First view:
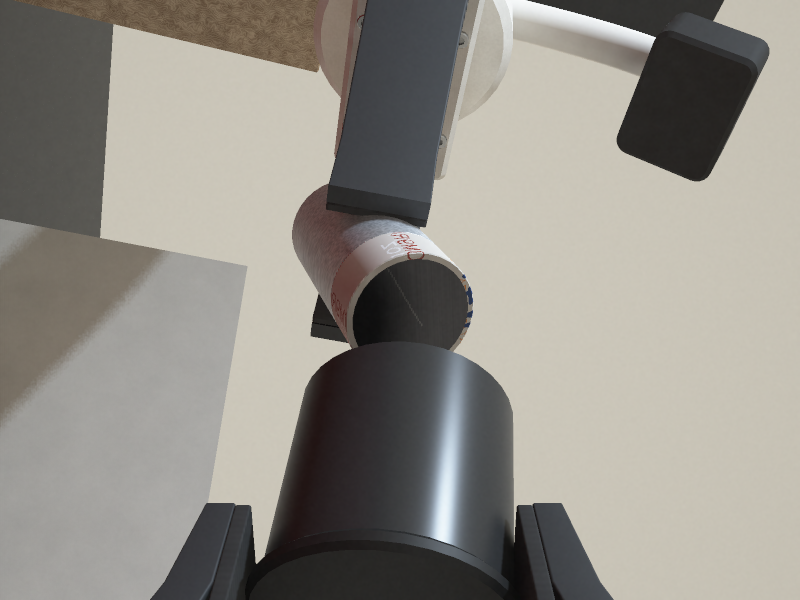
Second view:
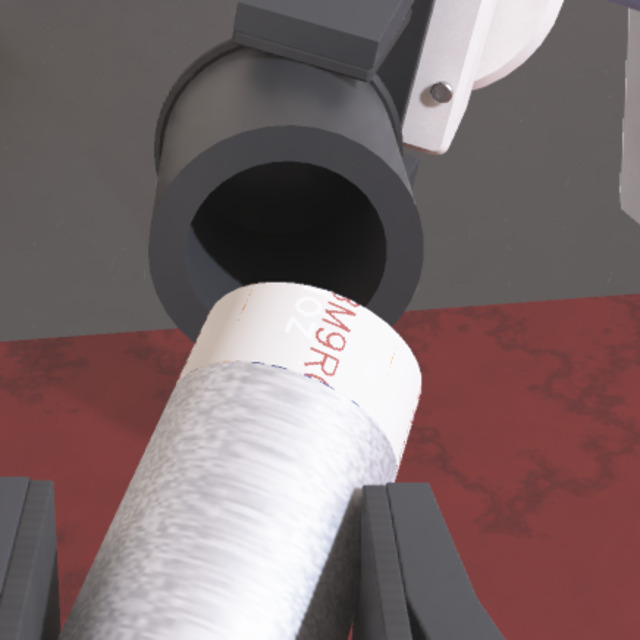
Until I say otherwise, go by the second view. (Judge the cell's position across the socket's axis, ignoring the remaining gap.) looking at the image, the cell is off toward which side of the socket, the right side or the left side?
the right side
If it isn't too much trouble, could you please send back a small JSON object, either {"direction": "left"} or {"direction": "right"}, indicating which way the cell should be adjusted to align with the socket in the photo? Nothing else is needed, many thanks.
{"direction": "left"}
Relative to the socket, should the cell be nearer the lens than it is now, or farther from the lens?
Nearer
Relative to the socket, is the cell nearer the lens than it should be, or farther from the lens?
Farther
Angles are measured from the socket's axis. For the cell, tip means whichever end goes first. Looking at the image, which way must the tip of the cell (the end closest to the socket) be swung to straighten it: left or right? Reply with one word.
left
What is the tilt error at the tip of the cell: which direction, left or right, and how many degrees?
Right, 21°
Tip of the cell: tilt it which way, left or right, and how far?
21° to the left
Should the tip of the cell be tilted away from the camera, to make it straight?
Yes
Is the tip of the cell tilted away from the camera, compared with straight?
No
